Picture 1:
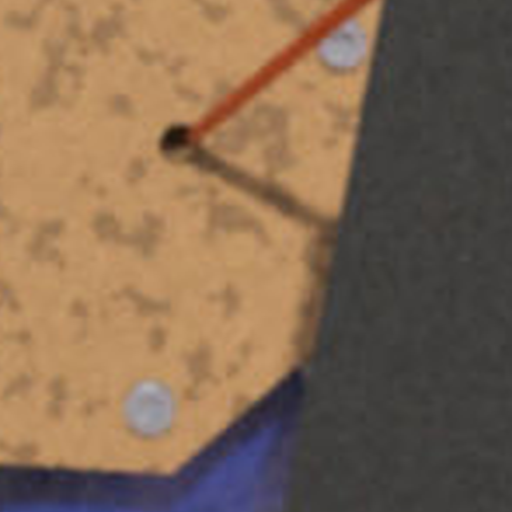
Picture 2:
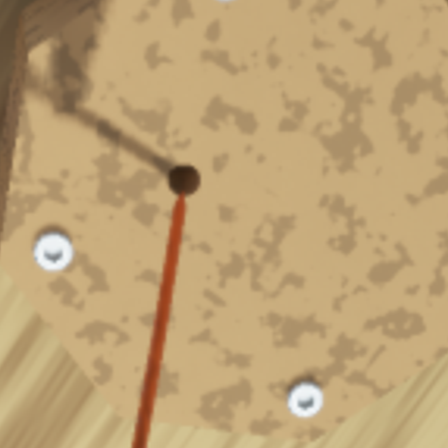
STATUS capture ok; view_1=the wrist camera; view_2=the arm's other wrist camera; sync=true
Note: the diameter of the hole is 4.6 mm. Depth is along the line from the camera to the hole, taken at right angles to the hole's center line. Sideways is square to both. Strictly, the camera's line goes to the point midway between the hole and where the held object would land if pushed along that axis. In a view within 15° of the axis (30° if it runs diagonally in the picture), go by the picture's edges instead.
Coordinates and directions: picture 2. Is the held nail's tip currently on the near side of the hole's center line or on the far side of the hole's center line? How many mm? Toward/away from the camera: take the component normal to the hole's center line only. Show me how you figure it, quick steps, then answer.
Picture 2: tip at [182, 192], hole at [184, 180]
Picture 1: tip at [187, 140], hole at [180, 144]
Let g be the gap along the axis, d the offset away from picture 2's camera, and s the offset to the right in picture 2
s ≈ -1.0 mm
In picture 2 it looks 1.3 mm out along the axis: 0.31 g + 0.95 d + 0.01 s = 1.3
In picture 1 it looks -0.1 mm out along the axis: 0.28 g - 0.96 d + 0.09 s = -0.1
Solving: g = 2.2 mm, d = 0.7 mm
Answer: far side, 0.7 mm
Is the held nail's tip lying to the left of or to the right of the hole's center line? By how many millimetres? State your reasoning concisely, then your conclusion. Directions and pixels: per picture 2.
Tip at [182, 192], hole at [184, 180]
Gap along the axis ≈ 2.3 mm
Pushed straight in, it lands at [179, 187]
Its miss has a component of 7.0 px left
Scale that way ≈ 7.34 px/mm
Offset = 7.0 / 7.34 = 1.0 mm
Answer: left, 1.0 mm
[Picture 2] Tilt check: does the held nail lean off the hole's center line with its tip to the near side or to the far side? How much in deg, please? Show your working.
Tip at [182, 192]
30 mm back along its center line: [153, 365]
If it were straight, that would be at [218, 268]
The difference has a component of 73.3 px to the far side
At about 7.94 px/mm, that's 73.3 / 7.94 = 9.2 mm
Its rear end leans asin(9.2 / 30) = 18° that way, so its tip points to the near side
Answer: near side, 18°
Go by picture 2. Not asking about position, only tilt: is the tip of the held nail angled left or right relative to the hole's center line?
right
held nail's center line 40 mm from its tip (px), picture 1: [326, 26]
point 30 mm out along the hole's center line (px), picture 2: [220, 253]
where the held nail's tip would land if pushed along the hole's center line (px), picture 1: [185, 134]
